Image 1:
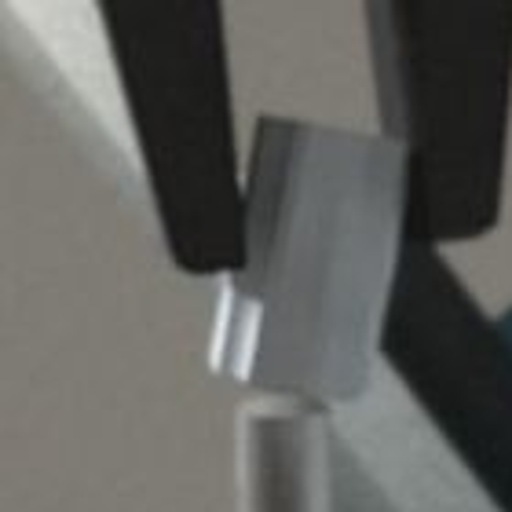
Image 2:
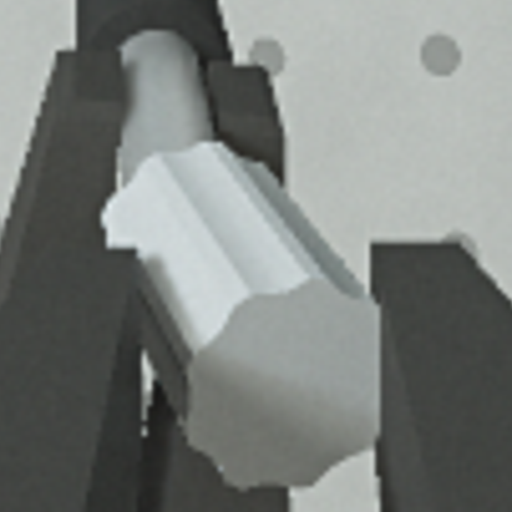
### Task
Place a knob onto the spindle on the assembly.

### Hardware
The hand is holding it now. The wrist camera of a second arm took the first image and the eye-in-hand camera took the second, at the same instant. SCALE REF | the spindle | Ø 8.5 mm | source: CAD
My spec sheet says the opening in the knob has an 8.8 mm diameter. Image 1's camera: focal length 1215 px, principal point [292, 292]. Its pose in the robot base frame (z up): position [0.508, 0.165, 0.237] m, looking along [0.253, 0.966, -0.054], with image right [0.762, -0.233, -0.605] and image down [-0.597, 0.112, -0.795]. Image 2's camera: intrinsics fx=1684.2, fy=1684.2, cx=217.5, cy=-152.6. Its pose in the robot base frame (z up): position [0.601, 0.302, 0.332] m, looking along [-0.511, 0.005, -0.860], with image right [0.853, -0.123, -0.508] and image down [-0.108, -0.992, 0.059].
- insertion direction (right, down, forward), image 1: [0.01, 0.99, 0.14]
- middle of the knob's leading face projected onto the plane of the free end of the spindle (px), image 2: [190, 219]
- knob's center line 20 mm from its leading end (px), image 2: [277, 362]
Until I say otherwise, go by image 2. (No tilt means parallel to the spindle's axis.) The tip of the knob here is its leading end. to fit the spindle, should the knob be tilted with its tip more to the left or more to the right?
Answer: right
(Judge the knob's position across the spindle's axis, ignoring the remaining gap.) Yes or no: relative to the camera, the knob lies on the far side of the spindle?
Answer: No
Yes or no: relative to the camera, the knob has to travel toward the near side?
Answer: No
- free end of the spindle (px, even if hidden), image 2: [182, 240]
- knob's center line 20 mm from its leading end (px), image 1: [330, 164]
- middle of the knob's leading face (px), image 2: [192, 231]
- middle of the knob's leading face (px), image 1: [288, 379]
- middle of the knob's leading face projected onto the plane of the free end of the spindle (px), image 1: [288, 401]
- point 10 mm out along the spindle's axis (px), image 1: [282, 297]
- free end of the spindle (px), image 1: [284, 406]
